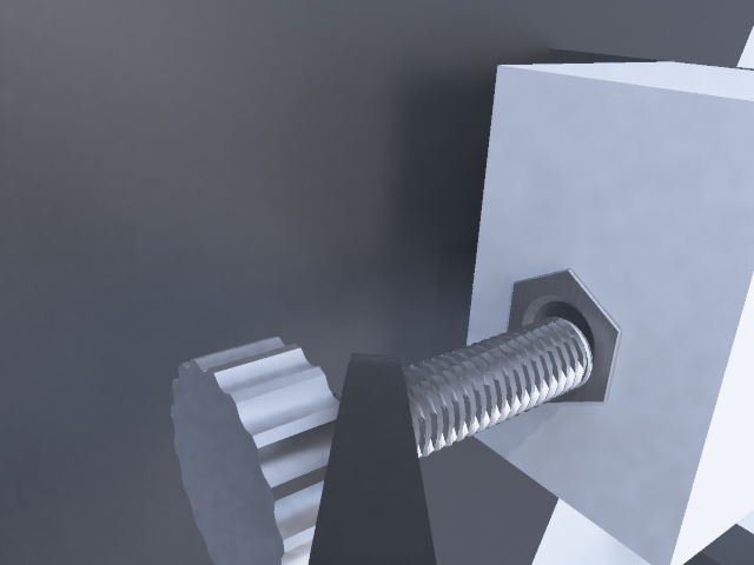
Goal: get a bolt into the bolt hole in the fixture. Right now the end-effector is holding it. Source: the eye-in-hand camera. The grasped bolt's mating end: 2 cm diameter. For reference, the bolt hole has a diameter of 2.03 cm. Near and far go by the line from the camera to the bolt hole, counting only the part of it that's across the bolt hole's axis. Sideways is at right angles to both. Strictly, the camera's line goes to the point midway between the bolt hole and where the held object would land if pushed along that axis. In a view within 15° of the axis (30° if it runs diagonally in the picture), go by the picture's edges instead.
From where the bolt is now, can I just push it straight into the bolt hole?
Not yet. Shift the bolt 4 mm toward the top of the picture and 2 mm to the far side. Then guide it straight in.
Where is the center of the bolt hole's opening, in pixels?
(556, 339)
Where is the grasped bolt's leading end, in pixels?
(562, 352)
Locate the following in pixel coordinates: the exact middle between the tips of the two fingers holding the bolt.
(371, 409)
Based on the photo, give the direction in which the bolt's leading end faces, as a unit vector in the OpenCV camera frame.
[0.80, -0.20, 0.56]
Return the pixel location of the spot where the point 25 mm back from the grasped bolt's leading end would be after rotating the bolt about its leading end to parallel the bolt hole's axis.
(494, 379)
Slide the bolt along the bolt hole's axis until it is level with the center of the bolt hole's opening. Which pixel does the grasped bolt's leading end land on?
(568, 350)
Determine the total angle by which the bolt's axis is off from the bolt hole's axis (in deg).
0.3
